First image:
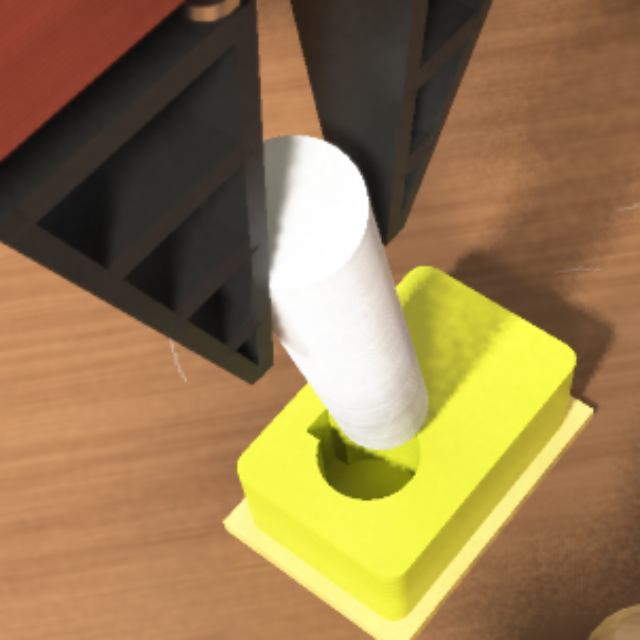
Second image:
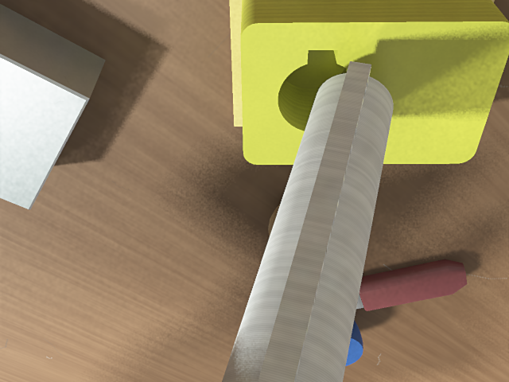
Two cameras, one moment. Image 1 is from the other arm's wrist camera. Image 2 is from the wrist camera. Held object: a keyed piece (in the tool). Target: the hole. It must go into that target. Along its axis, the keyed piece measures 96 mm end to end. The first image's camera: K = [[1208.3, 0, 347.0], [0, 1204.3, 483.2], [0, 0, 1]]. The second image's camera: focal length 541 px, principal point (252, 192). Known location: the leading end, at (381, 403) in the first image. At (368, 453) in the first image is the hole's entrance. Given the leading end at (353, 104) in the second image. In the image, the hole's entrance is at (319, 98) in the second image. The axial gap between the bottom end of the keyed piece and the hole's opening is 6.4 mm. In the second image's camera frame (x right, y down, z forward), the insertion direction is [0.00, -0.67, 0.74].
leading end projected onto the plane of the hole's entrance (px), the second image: (350, 90)
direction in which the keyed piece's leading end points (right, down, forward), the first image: [0.13, 0.16, 0.98]

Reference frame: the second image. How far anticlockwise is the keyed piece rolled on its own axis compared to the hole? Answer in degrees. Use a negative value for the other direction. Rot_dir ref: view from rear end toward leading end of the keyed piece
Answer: 0
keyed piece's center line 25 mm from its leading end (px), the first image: (365, 370)

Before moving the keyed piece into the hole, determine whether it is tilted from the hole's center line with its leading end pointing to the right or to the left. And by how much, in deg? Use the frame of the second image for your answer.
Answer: 18 deg right

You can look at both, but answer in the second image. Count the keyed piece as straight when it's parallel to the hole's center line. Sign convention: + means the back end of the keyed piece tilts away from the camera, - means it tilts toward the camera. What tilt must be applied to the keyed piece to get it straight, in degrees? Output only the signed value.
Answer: -3

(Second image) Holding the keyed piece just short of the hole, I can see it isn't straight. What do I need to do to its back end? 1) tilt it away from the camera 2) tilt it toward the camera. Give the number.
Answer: 2
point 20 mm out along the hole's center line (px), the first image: (362, 399)
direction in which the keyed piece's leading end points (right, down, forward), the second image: [0.28, -0.74, 0.62]
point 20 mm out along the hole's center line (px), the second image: (327, 149)
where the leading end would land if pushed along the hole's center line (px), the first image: (382, 420)
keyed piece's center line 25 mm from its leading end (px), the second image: (333, 183)

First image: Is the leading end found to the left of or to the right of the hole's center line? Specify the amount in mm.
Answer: 3.3 mm right

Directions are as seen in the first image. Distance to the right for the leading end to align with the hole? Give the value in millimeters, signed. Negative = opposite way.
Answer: -3.3
